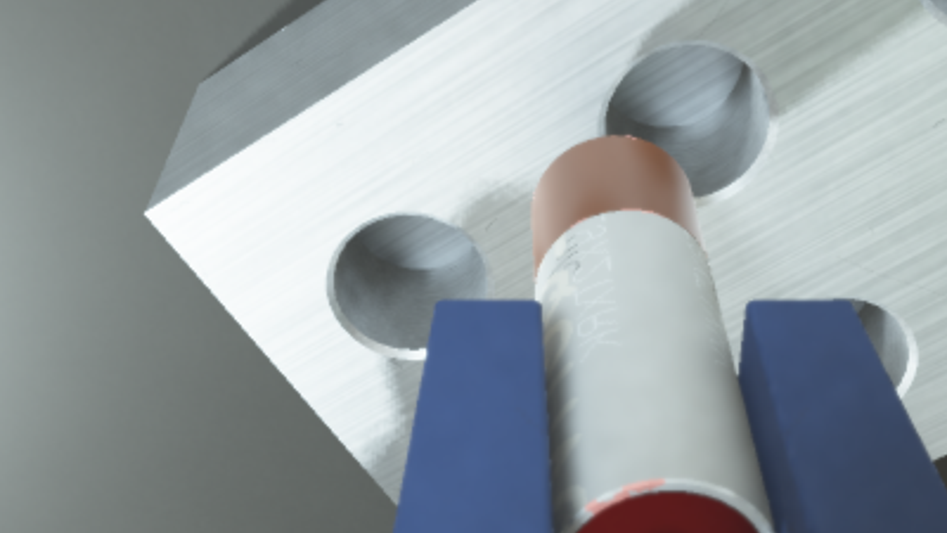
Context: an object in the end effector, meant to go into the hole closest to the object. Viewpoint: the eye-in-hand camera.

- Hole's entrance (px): (687, 127)
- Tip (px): (611, 208)
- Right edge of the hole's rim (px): (770, 108)
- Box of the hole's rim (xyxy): [605, 47, 770, 202]
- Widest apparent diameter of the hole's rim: 168 px
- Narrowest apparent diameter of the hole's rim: 151 px
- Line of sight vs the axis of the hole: 24°
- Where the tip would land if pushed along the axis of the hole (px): (604, 157)
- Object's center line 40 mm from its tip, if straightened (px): (650, 478)
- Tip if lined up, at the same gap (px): (700, 176)
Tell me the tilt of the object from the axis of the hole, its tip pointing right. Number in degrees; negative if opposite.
0
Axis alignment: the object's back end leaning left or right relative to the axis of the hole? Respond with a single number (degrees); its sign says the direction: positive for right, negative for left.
0
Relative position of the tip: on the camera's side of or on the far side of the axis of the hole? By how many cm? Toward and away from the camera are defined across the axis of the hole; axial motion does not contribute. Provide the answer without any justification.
Far side, 0.12 cm
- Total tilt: 0°
